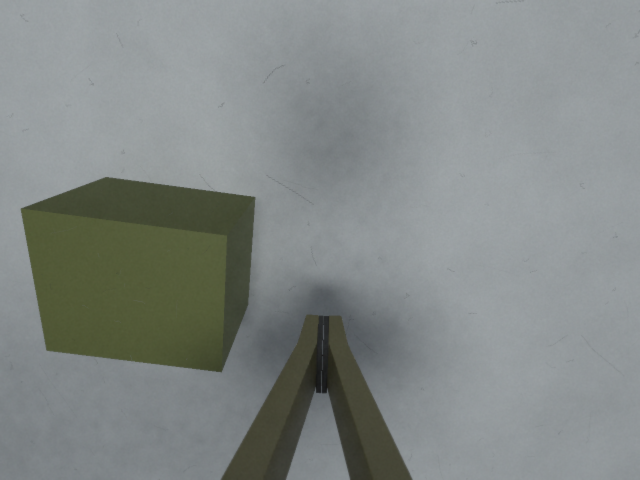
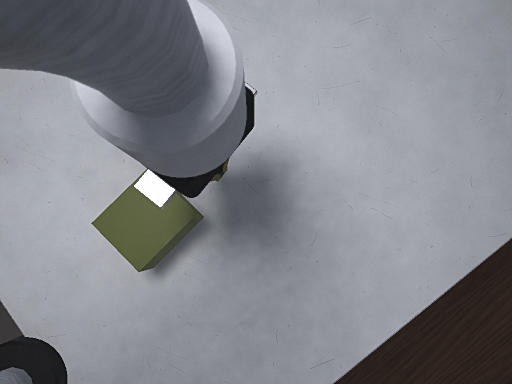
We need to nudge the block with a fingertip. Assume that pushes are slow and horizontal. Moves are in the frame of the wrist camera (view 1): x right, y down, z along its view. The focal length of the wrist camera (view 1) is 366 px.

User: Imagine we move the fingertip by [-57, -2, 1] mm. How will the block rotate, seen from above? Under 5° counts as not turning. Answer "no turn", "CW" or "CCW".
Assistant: CW

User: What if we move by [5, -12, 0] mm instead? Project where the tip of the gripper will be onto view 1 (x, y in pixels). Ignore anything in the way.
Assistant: [334, 309]

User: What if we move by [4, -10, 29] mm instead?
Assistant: [330, 302]

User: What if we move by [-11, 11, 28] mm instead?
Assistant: [301, 342]

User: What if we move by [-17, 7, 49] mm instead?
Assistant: [292, 326]

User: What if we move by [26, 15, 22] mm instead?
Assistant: [376, 354]

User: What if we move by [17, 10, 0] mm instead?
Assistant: [363, 360]
